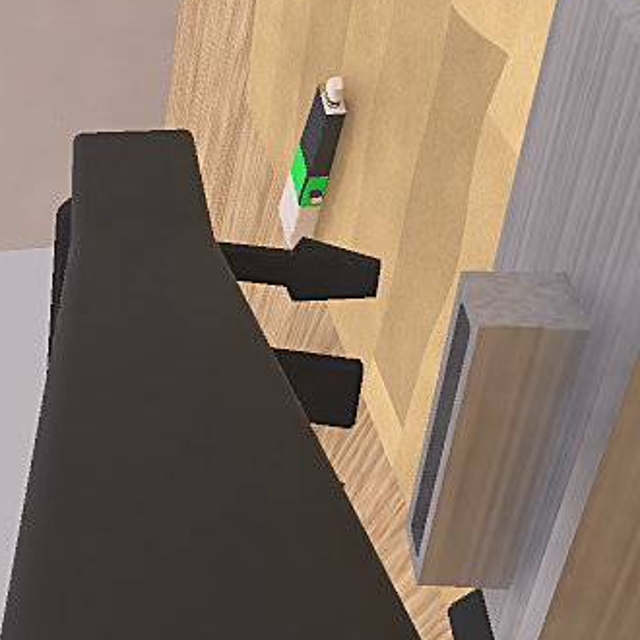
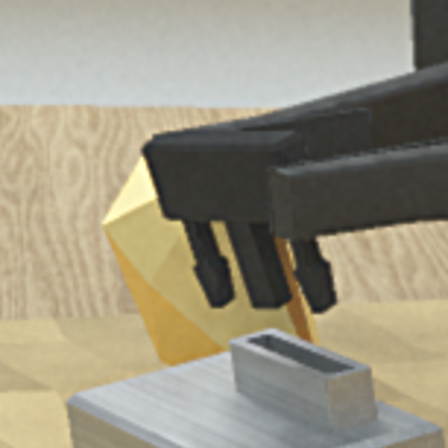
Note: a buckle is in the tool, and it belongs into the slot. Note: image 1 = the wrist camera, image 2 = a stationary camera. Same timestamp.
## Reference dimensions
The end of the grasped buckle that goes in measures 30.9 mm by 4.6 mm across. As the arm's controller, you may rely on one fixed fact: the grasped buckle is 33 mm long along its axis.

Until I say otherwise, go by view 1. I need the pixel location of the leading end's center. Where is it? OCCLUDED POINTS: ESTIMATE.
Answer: (359, 394)
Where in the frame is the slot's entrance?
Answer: (437, 438)
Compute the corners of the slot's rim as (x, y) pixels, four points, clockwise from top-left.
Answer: (461, 298), (471, 329), (417, 560), (410, 527)
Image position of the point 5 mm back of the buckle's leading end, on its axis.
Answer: (310, 387)
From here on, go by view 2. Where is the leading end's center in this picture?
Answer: (273, 305)
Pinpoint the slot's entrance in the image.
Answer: (298, 353)
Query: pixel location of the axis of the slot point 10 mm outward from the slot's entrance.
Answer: (290, 299)
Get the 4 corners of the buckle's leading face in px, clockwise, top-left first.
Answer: (209, 308), (225, 297), (339, 302), (323, 314)
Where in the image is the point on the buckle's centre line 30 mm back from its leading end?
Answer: (222, 152)
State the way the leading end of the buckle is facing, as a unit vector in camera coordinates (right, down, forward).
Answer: [0.32, 0.93, 0.20]
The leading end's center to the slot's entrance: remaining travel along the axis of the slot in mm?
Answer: 8.3 mm
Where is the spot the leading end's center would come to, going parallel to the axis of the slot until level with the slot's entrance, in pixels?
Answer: (280, 350)
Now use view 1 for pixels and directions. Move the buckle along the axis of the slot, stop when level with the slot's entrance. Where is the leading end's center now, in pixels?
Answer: (443, 397)
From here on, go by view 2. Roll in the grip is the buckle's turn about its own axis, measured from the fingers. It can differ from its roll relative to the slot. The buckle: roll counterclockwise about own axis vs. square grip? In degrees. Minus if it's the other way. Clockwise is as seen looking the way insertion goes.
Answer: +19
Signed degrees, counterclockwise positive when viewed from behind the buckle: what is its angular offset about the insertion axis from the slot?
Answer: +19
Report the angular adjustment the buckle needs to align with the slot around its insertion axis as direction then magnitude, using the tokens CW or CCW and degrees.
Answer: CW 19
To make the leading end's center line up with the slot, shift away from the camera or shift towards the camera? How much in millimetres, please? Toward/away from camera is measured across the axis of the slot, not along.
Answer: Towards, 3.5 mm
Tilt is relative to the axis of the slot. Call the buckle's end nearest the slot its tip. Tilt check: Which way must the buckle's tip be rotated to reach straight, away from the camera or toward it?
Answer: The tip must be rotated 4° toward the camera.
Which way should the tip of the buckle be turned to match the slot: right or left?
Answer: Left
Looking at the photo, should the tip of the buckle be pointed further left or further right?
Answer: It should be pointed further left.
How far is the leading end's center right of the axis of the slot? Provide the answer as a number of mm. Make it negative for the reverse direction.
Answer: -3.1
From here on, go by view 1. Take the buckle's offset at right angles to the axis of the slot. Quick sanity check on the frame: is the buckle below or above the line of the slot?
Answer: Above
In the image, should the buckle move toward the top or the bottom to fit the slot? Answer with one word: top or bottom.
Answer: bottom
